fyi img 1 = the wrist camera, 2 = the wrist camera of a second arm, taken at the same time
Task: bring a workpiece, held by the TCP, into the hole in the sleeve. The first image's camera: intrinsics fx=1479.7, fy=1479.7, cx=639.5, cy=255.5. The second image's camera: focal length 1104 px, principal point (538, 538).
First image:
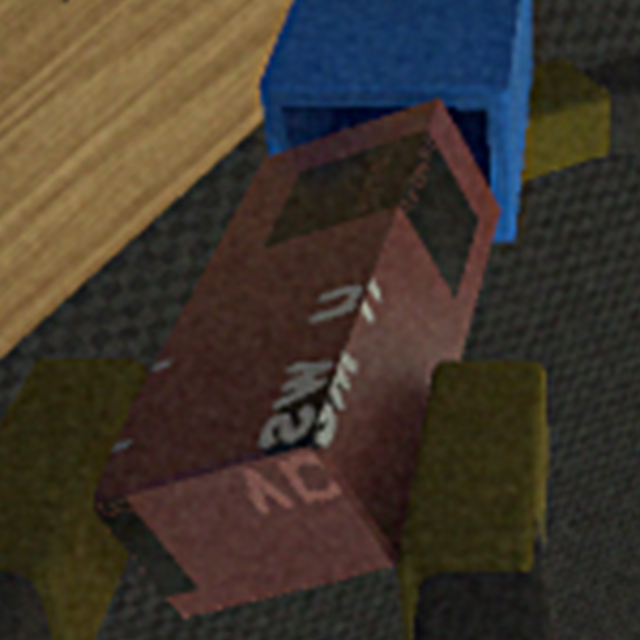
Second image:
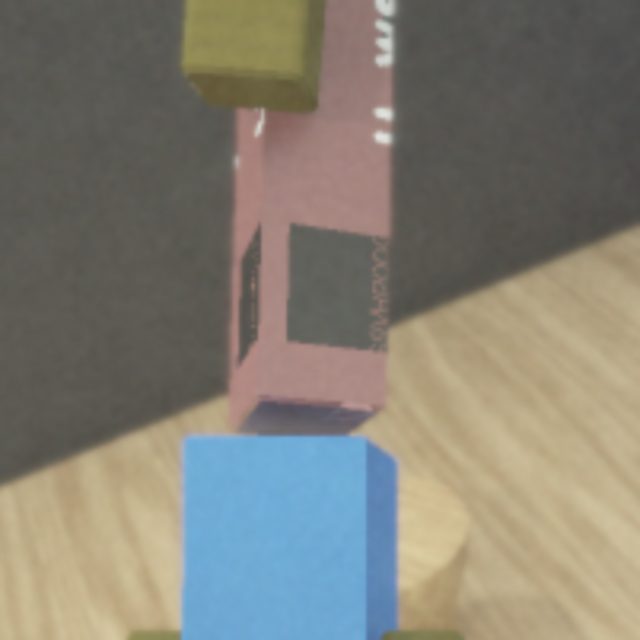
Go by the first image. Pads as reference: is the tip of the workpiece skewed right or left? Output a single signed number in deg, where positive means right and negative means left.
+5
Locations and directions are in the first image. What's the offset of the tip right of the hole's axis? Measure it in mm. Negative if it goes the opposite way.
-0.3
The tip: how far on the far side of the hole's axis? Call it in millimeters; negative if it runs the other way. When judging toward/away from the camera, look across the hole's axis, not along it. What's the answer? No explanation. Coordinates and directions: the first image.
-0.2
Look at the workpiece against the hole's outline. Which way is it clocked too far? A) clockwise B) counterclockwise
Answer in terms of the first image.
B
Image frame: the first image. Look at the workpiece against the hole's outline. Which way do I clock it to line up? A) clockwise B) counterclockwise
A
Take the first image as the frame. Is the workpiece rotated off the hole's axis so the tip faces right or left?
Right
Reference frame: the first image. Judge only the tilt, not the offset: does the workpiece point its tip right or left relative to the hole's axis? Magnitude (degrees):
Right, 5 degrees
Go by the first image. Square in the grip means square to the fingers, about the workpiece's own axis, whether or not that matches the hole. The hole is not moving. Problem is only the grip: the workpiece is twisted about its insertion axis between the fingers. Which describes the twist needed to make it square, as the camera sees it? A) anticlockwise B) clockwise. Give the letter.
B
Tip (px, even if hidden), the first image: (384, 180)
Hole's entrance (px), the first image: (390, 168)
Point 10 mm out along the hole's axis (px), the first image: (376, 229)
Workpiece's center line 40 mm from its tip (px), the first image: (261, 490)
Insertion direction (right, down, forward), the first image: [-0.01, -0.58, 0.81]
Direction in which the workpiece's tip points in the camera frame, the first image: [0.08, -0.58, 0.81]
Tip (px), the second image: (303, 422)
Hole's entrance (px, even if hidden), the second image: (301, 447)
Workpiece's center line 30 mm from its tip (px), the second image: (309, 143)
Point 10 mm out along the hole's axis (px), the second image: (301, 350)
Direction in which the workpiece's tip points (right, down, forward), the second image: [0.00, 0.99, -0.10]
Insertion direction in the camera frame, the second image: [0.00, 1.00, -0.02]
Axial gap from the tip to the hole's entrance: 2.6 mm
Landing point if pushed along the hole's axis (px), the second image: (303, 447)
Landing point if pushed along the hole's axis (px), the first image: (388, 166)
